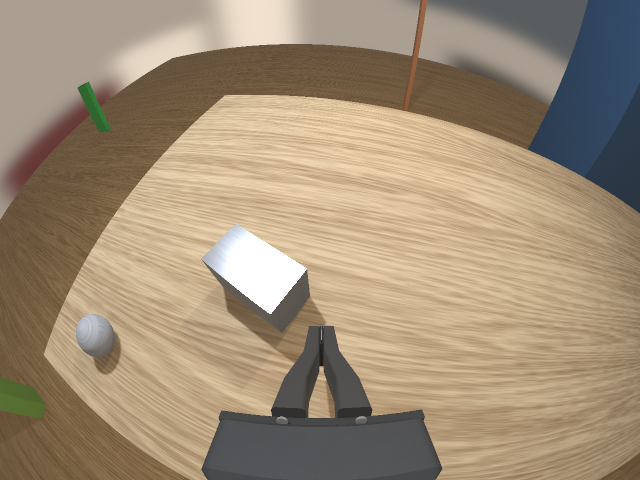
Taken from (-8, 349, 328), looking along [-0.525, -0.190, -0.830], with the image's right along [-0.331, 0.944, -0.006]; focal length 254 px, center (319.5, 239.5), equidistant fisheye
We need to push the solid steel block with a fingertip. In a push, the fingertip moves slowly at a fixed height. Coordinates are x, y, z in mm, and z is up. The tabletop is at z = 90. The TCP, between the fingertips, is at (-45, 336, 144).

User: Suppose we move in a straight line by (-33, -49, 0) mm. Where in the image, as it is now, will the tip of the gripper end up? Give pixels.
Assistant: (276, 278)

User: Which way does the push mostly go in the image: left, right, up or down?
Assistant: up

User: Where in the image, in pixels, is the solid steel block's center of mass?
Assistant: (258, 279)

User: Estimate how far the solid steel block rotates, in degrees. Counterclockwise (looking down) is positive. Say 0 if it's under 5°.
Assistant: 8

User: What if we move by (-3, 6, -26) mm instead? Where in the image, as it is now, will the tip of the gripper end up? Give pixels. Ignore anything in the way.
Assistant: (329, 342)

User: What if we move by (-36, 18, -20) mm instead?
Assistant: (355, 308)

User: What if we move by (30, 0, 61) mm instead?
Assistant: (299, 368)

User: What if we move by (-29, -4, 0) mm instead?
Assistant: (328, 300)

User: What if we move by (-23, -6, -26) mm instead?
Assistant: (323, 316)

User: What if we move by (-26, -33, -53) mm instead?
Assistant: (298, 313)

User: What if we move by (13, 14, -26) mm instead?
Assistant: (333, 364)

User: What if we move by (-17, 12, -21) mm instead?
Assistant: (342, 327)
